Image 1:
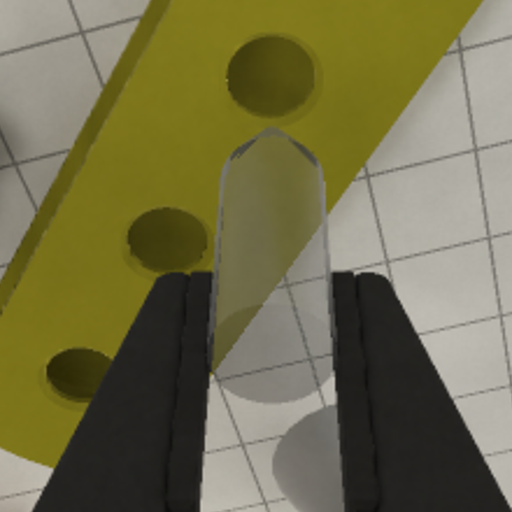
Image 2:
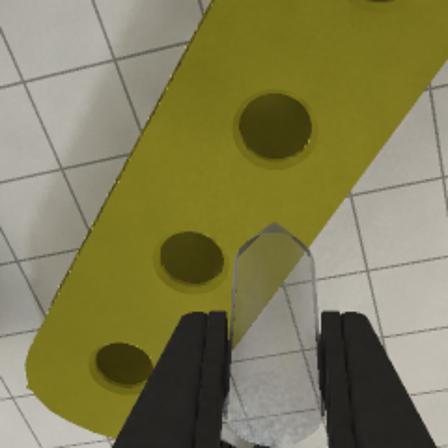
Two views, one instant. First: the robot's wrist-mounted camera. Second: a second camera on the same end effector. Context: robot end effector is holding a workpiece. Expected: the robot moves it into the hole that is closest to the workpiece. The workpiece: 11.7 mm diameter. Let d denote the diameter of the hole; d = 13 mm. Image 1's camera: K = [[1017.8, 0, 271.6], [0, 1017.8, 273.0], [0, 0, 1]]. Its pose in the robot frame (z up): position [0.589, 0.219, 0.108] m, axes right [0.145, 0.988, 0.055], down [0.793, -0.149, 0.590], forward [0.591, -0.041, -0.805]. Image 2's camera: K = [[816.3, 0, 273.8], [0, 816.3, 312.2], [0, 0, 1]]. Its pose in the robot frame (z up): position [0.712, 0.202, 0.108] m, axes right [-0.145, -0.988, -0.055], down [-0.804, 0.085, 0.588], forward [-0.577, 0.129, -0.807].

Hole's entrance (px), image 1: (271, 81)
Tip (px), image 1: (272, 137)
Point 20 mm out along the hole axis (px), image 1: (279, 149)
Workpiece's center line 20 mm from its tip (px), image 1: (272, 229)
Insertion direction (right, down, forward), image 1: [-0.06, -0.59, 0.81]
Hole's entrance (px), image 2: (275, 131)
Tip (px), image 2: (274, 230)
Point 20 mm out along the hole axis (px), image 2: (268, 183)
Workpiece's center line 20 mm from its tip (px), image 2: (274, 306)
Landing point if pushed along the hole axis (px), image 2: (282, 157)
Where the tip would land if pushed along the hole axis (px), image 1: (262, 49)
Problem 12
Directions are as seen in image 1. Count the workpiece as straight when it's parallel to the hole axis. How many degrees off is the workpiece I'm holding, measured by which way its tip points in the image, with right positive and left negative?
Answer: 3°
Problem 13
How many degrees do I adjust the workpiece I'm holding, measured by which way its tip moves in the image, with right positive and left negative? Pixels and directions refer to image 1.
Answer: -3°
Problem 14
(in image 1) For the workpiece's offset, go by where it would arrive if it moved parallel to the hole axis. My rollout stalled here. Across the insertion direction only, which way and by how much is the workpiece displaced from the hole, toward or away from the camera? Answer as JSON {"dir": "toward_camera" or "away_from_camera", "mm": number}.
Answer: {"dir": "toward_camera", "mm": 5}
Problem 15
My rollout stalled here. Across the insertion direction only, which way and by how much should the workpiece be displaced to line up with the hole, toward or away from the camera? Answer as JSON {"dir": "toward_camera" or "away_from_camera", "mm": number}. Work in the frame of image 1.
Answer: {"dir": "away_from_camera", "mm": 5}
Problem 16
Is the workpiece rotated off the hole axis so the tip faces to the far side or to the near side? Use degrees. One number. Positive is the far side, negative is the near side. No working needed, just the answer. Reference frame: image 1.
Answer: 0
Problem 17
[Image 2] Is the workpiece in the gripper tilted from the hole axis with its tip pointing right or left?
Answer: Left
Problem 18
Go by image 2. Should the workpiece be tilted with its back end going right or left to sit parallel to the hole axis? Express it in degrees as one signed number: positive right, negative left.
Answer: -3
